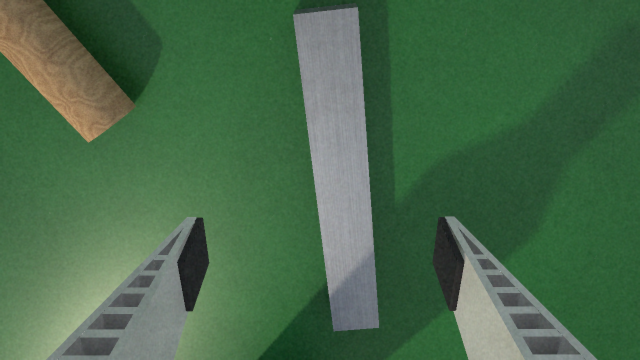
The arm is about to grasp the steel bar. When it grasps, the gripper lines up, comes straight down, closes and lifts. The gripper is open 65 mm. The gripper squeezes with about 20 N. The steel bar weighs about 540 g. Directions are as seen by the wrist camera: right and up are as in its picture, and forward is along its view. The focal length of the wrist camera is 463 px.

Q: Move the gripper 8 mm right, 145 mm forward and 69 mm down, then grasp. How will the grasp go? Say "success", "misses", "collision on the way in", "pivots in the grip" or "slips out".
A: pivots in the grip
